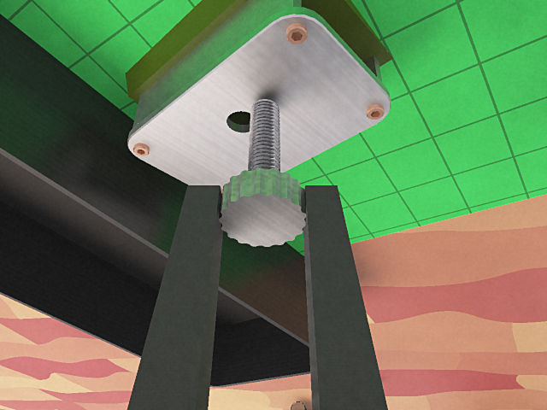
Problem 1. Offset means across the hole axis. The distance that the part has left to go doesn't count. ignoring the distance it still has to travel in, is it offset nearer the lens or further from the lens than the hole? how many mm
nearer the lens, 7.3 mm

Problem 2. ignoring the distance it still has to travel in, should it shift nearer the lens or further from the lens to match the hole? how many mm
further from the lens, 7.3 mm

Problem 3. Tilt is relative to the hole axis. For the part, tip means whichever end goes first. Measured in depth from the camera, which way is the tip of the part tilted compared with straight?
Away from the camera

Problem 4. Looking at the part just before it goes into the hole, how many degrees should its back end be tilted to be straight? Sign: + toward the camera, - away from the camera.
-8°

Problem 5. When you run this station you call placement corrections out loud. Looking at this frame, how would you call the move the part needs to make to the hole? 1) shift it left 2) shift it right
1
